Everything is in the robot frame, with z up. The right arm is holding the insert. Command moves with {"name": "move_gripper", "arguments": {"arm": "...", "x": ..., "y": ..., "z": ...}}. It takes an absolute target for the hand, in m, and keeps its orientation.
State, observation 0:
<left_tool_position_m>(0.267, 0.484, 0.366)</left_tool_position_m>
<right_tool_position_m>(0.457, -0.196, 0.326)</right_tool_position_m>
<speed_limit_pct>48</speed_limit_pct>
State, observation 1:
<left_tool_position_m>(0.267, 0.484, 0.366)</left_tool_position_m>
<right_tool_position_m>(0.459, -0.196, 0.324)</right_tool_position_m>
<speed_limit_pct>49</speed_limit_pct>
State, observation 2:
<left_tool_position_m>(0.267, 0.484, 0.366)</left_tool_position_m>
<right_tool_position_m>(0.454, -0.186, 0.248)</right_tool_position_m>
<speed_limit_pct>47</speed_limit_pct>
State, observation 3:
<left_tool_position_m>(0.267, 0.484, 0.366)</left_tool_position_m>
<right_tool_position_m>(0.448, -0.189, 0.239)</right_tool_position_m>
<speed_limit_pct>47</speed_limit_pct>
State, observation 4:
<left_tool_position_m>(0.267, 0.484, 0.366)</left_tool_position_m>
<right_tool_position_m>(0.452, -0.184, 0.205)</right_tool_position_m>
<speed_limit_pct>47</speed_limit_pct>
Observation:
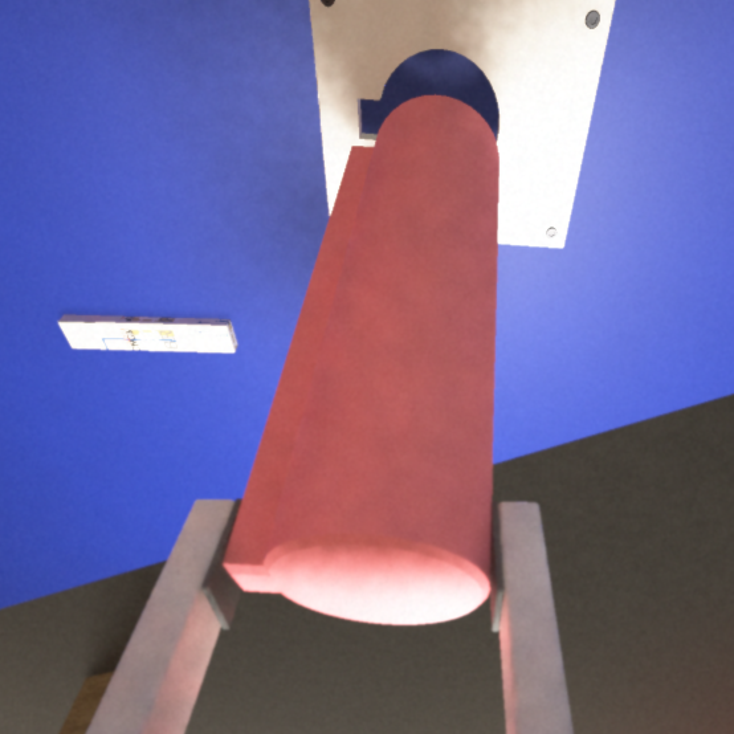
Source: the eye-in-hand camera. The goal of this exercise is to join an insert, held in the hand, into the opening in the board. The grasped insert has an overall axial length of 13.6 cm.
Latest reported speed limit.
47%
